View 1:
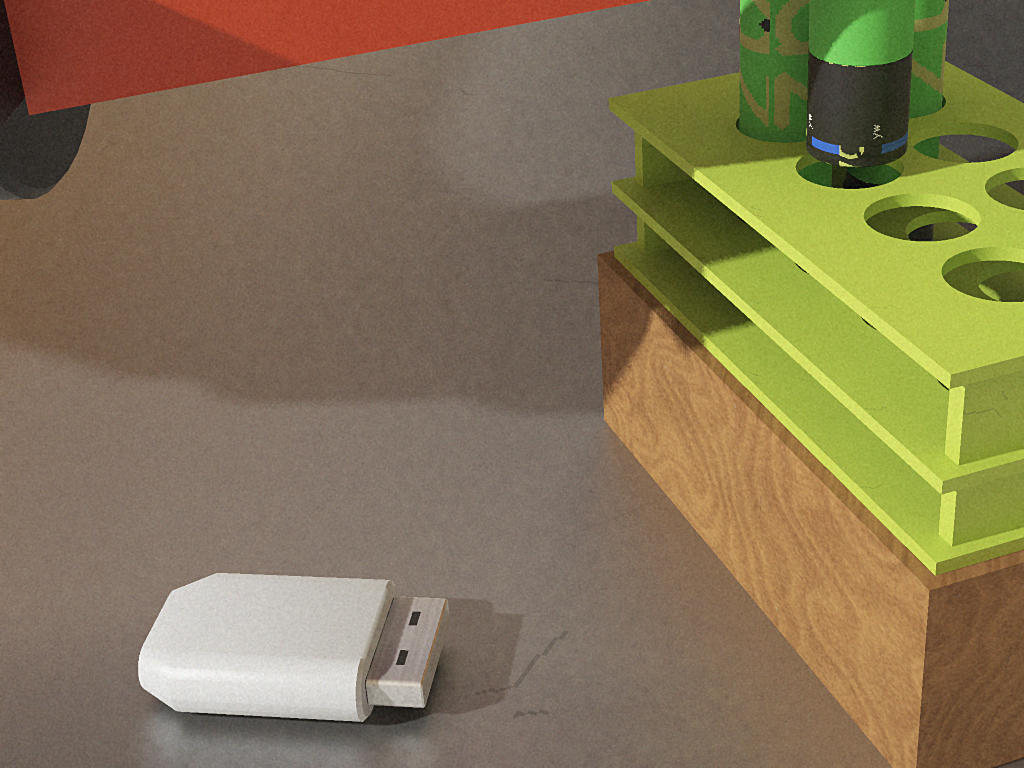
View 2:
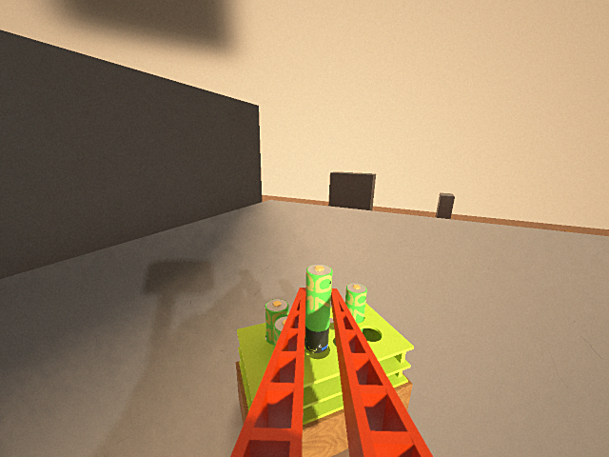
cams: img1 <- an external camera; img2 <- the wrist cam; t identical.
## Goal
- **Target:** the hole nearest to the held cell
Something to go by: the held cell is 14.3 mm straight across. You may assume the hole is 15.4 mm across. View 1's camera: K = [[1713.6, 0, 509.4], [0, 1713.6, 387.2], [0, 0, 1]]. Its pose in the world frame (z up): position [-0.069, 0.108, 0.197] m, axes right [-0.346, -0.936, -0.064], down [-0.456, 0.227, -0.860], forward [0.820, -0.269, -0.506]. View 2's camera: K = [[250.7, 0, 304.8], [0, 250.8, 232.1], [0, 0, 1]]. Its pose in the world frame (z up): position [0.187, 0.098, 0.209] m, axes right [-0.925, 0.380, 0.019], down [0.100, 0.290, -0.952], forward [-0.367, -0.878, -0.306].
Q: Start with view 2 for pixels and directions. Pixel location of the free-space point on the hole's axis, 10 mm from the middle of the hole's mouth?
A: (317, 335)

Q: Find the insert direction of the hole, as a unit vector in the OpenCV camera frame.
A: [-0.02, 0.95, 0.31]

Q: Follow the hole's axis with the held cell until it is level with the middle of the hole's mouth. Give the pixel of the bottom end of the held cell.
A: (316, 348)

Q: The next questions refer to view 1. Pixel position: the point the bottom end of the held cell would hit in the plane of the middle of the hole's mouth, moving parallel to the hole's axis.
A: (855, 165)

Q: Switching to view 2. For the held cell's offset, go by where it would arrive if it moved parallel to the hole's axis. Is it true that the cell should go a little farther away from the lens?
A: No

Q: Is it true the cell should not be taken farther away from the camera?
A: Yes

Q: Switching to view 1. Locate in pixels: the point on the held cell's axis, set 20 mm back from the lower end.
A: (861, 14)

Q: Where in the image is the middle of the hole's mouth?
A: (849, 167)

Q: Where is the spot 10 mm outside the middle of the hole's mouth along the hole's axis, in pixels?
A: (852, 101)

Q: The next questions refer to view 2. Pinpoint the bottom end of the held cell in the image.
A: (316, 344)

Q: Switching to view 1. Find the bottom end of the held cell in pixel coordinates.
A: (856, 149)

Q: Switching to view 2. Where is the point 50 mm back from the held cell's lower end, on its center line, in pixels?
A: (319, 269)

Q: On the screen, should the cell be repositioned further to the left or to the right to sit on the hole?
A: It should be repositioned further to the right.

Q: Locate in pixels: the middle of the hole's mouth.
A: (317, 349)

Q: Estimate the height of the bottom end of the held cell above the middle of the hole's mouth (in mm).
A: 2.5 mm

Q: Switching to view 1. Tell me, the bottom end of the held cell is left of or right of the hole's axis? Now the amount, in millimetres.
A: Right, 0.9 mm

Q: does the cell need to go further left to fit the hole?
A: yes
